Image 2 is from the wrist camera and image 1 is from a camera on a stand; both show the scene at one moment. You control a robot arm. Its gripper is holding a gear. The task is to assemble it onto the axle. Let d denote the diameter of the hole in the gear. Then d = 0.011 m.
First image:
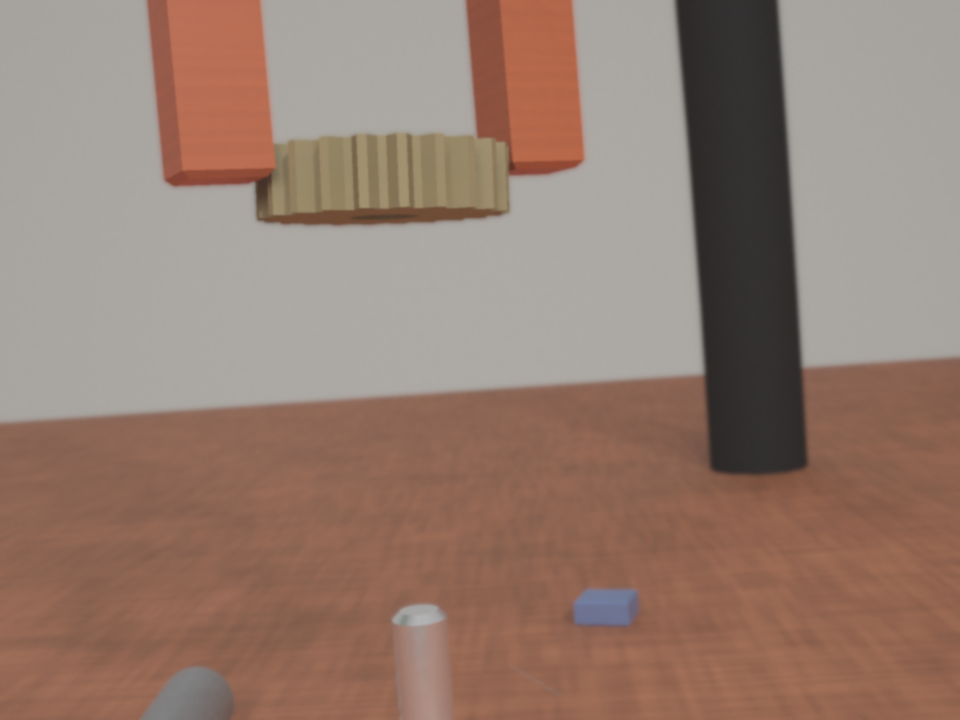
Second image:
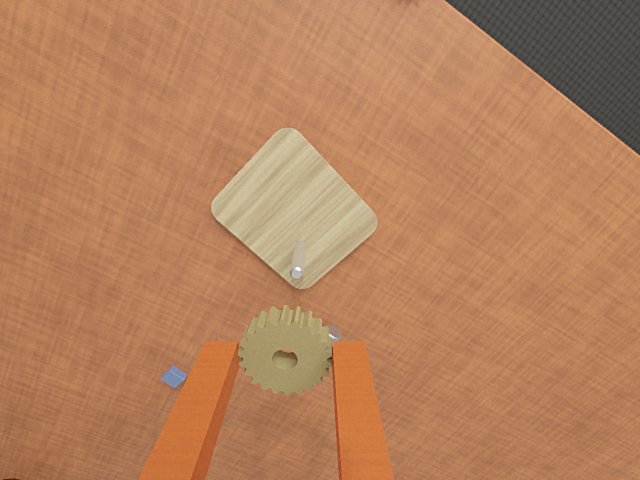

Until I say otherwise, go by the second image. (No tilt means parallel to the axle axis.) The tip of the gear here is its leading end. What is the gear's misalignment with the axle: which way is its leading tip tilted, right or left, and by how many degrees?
Right, 2.4 degrees
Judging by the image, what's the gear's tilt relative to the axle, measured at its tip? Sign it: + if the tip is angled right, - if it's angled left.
2.4°
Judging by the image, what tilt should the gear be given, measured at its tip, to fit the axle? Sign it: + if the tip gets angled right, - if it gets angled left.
-2.4°
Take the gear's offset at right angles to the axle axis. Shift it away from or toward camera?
Toward
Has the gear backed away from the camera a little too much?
Yes
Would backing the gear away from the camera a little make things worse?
Yes
